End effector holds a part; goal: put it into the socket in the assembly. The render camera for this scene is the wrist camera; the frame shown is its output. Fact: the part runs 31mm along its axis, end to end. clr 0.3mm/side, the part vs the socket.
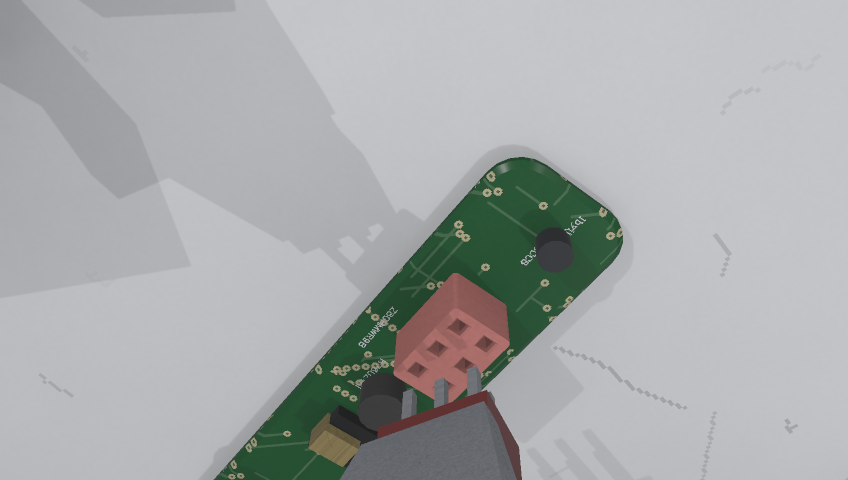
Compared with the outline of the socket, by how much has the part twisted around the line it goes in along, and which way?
Clockwise, 27°.
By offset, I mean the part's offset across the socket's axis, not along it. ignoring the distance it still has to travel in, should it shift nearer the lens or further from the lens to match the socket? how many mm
nearer the lens, 2.0 mm
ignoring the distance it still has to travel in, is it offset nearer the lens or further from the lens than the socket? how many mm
further from the lens, 2.0 mm
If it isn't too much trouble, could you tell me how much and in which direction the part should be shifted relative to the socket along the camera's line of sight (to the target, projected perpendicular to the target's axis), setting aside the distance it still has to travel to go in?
2.0 mm toward the camera
